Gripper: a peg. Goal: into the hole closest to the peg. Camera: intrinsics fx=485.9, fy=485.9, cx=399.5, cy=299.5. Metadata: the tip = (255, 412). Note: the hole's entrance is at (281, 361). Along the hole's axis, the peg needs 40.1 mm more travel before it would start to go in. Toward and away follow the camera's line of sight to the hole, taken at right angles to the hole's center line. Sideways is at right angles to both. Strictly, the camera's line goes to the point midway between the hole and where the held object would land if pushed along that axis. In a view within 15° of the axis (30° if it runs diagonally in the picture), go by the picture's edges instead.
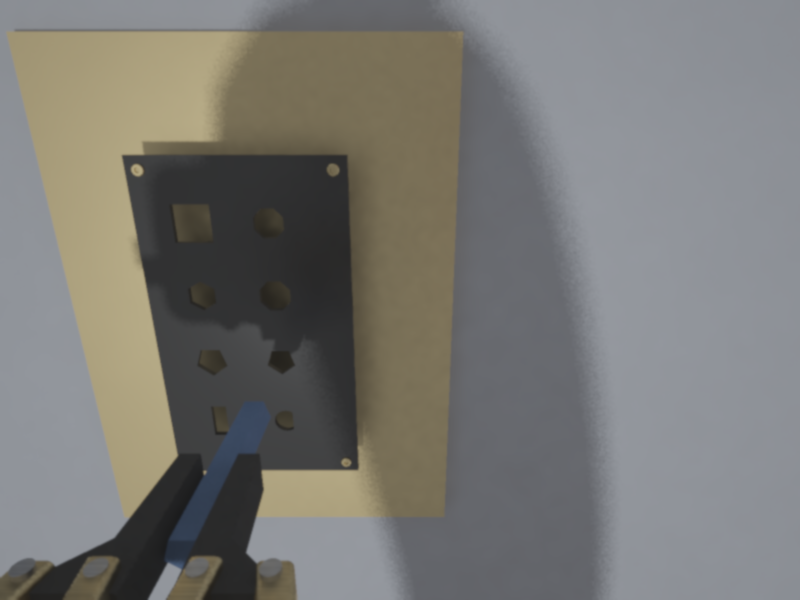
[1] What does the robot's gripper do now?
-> It's lined up and straight, so push it straight in.
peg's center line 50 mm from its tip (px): (202, 519)
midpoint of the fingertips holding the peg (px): (222, 472)
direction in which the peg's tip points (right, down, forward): [0.00, -0.34, 0.94]
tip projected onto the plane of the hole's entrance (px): (281, 361)
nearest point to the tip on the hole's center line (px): (255, 412)
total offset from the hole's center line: 0 mm
